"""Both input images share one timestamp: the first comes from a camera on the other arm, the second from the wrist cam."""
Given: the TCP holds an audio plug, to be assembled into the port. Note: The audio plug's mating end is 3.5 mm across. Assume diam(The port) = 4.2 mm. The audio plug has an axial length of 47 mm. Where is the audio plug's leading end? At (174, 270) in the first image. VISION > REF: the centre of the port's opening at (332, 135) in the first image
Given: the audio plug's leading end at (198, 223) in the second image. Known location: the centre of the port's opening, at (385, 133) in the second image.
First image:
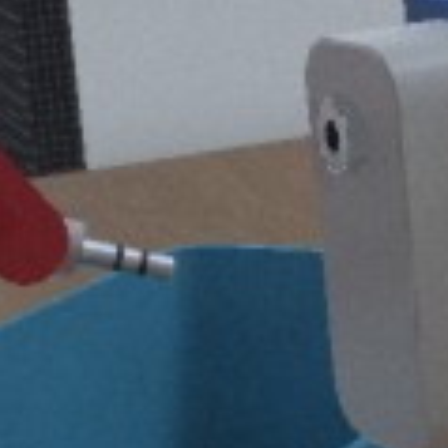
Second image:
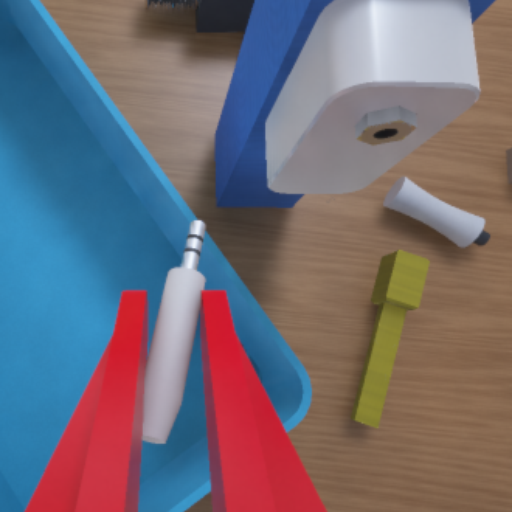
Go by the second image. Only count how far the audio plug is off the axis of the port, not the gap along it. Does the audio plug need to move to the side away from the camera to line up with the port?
No
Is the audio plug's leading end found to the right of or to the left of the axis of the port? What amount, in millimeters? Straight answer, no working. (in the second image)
37.1 mm left
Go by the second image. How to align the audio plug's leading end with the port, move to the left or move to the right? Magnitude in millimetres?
37.1 mm right
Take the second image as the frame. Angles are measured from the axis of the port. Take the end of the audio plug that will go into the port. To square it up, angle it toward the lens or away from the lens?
Toward the lens
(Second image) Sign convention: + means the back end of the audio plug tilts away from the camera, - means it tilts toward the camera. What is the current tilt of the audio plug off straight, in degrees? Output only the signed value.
-22.9
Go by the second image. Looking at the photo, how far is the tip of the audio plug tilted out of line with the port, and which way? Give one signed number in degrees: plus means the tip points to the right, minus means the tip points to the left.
6.8°
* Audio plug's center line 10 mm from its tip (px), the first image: (104, 255)
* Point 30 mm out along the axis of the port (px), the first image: (110, 176)
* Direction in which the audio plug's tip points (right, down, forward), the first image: [0.96, 0.22, 0.18]
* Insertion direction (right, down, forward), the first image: [0.91, -0.13, 0.38]
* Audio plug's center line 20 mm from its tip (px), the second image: (180, 303)
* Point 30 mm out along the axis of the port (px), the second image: (399, 296)
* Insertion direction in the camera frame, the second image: [0.00, -0.99, 0.17]
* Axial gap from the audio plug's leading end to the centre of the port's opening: 11.3 mm
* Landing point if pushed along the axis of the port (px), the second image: (197, 174)
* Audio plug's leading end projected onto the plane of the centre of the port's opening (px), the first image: (247, 255)
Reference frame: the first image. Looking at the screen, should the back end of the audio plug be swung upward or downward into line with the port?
downward
